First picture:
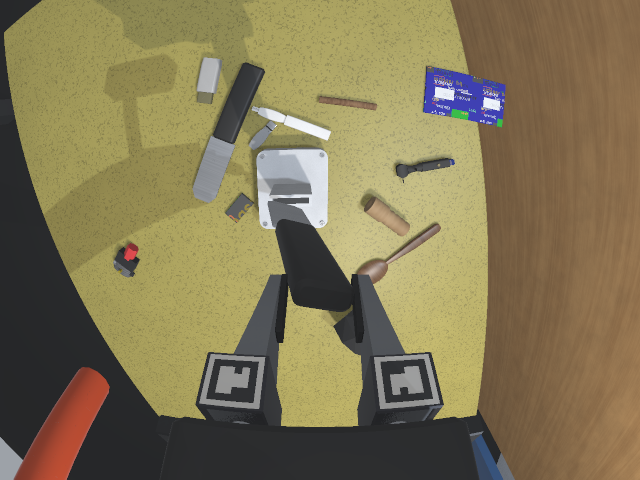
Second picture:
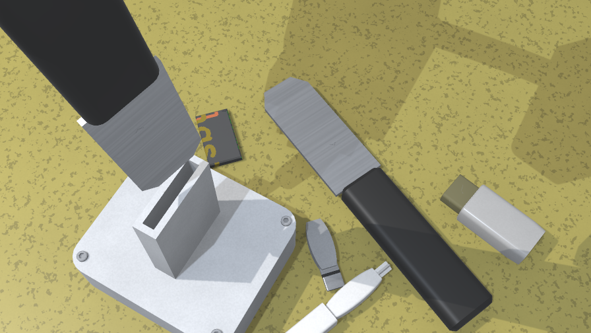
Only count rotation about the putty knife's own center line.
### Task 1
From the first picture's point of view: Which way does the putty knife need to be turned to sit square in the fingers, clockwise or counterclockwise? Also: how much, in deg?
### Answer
17.1° counterclockwise
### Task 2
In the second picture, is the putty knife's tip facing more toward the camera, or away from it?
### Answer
Away
